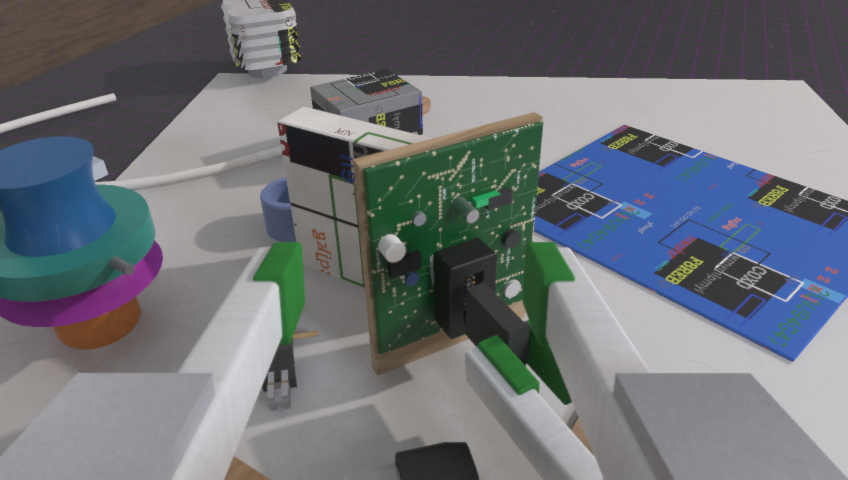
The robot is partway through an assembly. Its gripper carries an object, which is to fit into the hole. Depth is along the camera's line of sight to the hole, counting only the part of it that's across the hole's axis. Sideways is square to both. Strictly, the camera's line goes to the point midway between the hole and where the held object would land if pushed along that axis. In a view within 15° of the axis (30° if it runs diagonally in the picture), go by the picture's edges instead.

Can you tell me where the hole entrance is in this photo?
(473, 298)
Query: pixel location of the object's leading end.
(474, 308)
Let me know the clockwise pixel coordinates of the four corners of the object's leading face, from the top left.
(465, 288), (483, 281), (482, 327), (464, 333)
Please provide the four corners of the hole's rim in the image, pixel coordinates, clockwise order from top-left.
(464, 277), (484, 270), (482, 317), (463, 324)
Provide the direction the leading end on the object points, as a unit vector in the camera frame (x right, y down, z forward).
[-0.46, -0.50, 0.74]
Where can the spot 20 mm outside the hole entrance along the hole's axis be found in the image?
(508, 335)
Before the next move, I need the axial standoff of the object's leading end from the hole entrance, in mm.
4.6
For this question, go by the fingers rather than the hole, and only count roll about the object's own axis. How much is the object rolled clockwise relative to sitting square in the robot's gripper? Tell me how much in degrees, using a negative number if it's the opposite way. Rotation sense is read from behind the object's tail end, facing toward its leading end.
+4
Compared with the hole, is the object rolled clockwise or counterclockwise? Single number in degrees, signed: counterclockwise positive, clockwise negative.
0
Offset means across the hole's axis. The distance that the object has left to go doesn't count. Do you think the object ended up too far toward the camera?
Yes
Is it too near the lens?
Yes
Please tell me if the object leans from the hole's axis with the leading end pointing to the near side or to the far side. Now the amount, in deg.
0°
